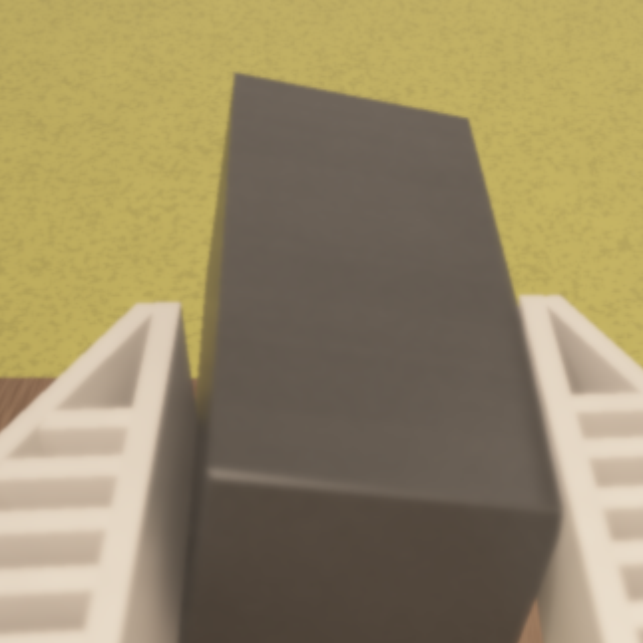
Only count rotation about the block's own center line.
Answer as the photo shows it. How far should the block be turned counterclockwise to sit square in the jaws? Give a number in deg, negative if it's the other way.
+12
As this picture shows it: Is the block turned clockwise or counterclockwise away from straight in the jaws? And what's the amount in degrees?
clockwise, 12 deg
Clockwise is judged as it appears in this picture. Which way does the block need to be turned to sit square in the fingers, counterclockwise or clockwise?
counterclockwise
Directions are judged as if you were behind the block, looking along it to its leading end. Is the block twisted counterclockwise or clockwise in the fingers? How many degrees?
clockwise, 12 deg
